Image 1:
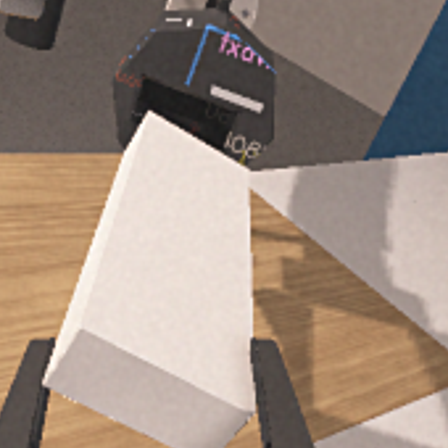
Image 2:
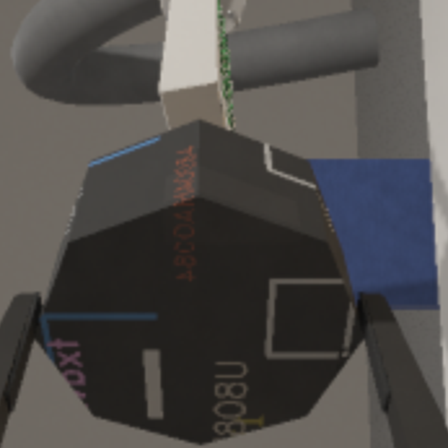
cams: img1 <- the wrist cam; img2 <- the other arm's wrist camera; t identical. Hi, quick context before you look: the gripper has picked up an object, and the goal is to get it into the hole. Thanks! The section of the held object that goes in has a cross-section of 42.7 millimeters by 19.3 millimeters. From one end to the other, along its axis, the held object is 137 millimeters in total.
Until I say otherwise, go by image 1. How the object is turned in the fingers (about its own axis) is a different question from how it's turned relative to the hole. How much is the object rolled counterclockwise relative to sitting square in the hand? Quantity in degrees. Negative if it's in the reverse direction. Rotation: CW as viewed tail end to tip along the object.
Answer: -30
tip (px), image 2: (200, 144)
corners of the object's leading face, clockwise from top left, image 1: (149, 112), (246, 169), (220, 206), (126, 152)

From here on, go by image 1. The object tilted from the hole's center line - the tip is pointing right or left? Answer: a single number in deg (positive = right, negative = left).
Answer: 0

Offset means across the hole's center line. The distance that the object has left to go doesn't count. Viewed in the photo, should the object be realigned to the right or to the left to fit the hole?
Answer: Left

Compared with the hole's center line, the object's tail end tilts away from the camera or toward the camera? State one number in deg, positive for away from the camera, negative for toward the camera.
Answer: 0

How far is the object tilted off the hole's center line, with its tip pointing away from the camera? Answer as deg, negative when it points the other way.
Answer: 0
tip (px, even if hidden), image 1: (186, 161)
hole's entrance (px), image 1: (183, 118)
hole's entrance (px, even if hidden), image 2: (219, 237)
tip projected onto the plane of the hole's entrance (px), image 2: (198, 249)
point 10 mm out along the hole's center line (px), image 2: (219, 216)
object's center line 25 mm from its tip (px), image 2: (201, 112)
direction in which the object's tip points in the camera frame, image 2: [0.01, 0.60, -0.80]

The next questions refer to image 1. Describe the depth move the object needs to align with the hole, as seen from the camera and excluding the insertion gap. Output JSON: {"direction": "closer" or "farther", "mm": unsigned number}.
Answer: {"direction": "farther", "mm": 5.0}

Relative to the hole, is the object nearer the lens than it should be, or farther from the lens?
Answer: Nearer
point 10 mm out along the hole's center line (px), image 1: (181, 125)
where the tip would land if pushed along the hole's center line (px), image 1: (195, 109)

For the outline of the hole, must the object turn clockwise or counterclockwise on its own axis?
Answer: counterclockwise

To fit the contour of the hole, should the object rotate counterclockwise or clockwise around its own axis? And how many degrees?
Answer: 11° counterclockwise
